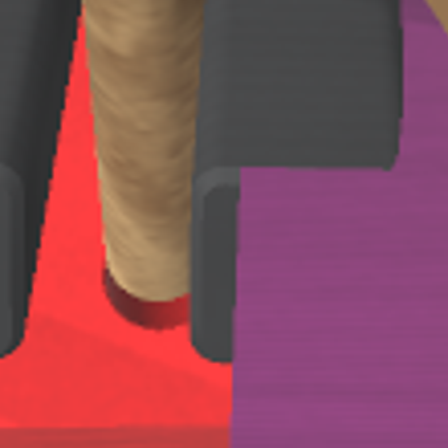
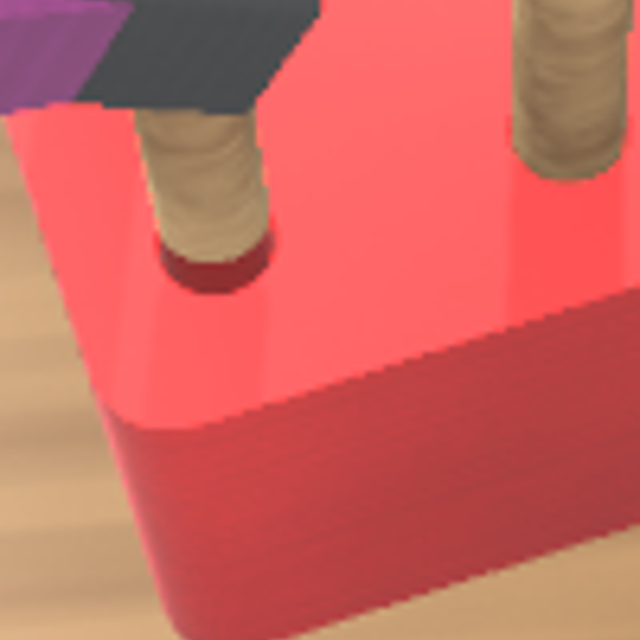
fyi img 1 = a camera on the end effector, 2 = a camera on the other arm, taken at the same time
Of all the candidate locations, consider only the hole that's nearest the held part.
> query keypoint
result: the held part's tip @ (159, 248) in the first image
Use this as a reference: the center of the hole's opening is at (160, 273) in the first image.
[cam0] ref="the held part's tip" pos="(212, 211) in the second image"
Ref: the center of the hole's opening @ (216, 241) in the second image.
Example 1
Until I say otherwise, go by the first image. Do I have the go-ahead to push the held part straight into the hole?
Yes. It's lined up and straight, so slide it straight in.
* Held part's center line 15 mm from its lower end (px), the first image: (154, 137)
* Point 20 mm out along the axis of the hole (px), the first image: (153, 126)
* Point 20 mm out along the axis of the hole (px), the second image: (179, 54)
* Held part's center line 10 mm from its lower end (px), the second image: (194, 120)
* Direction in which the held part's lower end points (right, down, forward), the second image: [0.06, 0.36, 0.93]
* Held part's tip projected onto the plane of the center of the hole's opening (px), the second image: (218, 241)
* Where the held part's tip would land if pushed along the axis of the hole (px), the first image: (161, 271)
